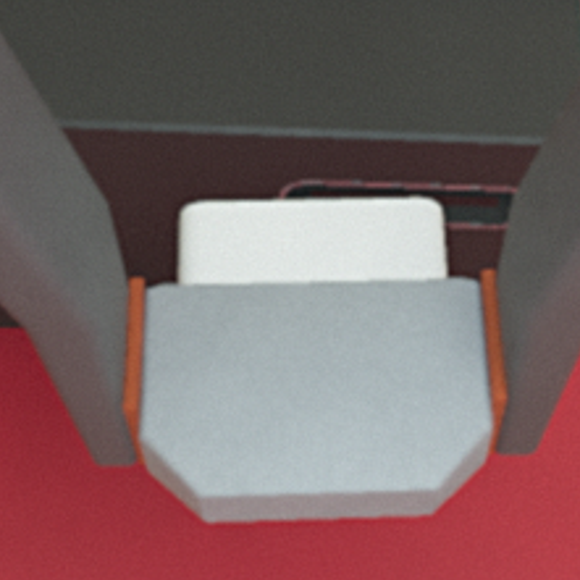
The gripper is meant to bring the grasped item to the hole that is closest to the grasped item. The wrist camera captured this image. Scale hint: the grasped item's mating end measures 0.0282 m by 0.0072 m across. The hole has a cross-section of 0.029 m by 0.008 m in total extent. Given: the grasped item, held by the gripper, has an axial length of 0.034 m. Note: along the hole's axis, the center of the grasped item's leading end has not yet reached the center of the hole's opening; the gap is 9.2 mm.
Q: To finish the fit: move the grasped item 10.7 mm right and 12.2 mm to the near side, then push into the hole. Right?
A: Not yet. That move goes the wrong way. Roll the grasped item 3.4° clockwise, as seen from its tail end. Move the grasped item 10.7 mm right and 12.2 mm to the far side. Then slide it straight in.
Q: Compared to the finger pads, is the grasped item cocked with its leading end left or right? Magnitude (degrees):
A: 0.1° left
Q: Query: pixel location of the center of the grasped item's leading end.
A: (311, 218)
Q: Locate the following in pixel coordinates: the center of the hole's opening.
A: (405, 205)
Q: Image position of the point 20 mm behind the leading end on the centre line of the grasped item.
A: (315, 382)
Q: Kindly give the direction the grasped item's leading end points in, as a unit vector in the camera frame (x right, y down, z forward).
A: [-0.05, -0.87, 0.48]
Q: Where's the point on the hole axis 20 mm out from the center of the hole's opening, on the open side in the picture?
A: (410, 355)
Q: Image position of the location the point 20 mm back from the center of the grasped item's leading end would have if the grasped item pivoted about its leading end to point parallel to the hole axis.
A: (311, 384)
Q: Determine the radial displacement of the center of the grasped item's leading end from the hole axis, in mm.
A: 16.2
